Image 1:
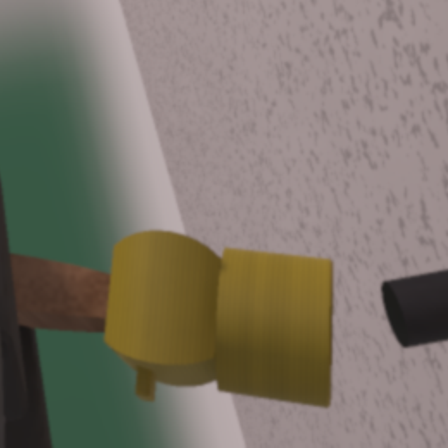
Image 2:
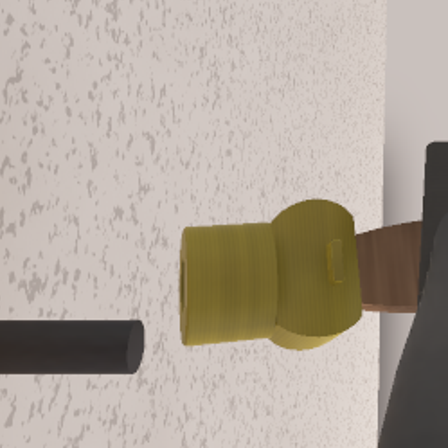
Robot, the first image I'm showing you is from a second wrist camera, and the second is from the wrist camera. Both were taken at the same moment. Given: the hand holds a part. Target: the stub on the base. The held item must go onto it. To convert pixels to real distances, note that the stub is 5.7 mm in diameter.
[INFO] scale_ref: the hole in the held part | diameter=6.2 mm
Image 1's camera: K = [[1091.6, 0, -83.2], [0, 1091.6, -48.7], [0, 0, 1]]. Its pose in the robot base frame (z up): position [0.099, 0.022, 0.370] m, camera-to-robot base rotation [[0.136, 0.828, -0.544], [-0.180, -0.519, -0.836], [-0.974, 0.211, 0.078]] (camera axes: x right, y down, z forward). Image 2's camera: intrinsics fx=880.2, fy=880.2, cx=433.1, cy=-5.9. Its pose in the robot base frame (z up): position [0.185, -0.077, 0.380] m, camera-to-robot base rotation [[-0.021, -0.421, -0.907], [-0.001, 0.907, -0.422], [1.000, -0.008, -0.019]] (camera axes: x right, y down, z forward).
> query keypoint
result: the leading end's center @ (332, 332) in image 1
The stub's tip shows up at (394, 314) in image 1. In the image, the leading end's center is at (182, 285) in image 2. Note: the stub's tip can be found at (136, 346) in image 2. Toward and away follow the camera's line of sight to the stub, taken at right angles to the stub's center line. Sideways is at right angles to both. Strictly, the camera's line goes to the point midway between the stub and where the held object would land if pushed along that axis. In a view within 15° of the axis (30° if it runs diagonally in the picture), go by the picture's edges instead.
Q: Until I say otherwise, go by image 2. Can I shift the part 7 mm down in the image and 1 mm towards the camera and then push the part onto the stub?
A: Not yet. Swing the part's back end 5° down in the image and 20° towards the camera, pivoting on its leading end. Then make that move, and push it straight on.
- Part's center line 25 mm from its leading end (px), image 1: (69, 298)
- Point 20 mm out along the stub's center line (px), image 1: (168, 355)
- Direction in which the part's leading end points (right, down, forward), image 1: [0.94, 0.02, -0.35]
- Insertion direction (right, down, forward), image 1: [0.97, -0.21, -0.08]
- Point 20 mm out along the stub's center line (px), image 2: (312, 346)
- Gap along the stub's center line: 4 mm
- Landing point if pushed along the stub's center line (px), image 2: (146, 286)
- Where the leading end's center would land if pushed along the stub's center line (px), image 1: (378, 324)

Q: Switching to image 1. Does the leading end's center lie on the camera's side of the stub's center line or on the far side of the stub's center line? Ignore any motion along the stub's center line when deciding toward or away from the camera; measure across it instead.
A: Far side

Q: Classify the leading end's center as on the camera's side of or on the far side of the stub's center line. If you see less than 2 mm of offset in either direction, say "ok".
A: Far side
